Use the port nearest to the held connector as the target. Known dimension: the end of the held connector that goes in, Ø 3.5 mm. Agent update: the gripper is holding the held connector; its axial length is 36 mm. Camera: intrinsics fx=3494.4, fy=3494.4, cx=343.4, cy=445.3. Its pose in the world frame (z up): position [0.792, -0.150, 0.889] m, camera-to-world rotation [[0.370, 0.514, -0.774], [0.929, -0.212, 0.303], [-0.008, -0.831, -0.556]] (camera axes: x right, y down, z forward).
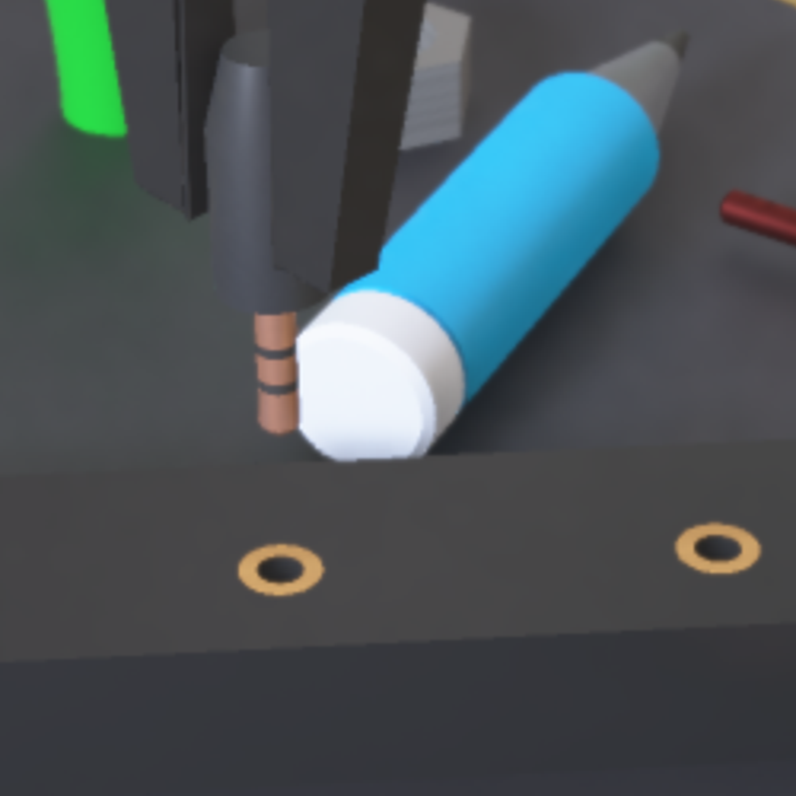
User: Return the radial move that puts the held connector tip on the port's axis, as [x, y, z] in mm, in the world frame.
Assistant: [-0.1, -0.3, 0.0]

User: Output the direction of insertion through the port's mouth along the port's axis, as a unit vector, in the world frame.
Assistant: [0.00, 0.00, -1.00]

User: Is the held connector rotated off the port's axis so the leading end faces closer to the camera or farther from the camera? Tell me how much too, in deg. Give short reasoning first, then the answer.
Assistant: Leading end at [281, 426]
30 mm back along its center line: [265, 113]
If it were straight, that would be at [274, 116]
The difference has a component of 4.0 px farther from the camera
At about 5.9 px/mm, that's 4.0 / 5.9 = 0.7 mm
Its top leans asin(0.7 / 30) = 1° that way, so its leading end points closer to the camera
Answer: closer, 1°

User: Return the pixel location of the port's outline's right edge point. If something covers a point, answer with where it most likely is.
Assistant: [304, 569]

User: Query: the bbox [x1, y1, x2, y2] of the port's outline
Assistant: [256, 555, 304, 584]

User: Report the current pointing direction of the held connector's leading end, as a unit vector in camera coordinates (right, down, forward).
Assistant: [0.03, 0.84, 0.54]

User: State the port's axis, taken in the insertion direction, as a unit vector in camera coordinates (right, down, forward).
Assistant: [0.01, 0.83, 0.56]

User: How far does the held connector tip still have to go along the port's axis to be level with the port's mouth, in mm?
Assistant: 15.1 mm

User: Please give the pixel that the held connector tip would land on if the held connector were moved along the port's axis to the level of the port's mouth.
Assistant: [284, 570]

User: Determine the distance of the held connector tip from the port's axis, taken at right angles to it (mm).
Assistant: 0.3 mm
